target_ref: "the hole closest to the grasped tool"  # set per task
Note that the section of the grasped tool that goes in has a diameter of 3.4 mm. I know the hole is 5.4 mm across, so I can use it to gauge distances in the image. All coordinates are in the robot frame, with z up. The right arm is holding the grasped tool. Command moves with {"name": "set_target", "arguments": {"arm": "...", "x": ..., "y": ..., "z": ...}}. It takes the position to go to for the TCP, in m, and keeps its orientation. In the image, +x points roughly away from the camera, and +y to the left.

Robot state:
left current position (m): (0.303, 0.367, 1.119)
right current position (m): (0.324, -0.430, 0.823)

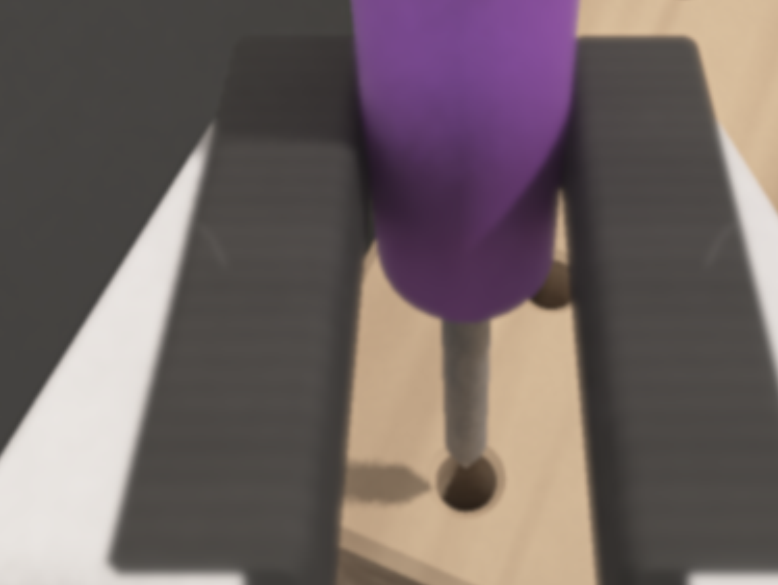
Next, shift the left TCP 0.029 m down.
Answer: {"name": "set_target", "arguments": {"arm": "left", "x": 0.303, "y": 0.367, "z": 1.090}}
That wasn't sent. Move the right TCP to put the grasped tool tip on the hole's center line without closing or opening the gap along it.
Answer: {"name": "set_target", "arguments": {"arm": "right", "x": 0.325, "y": -0.430, "z": 0.823}}
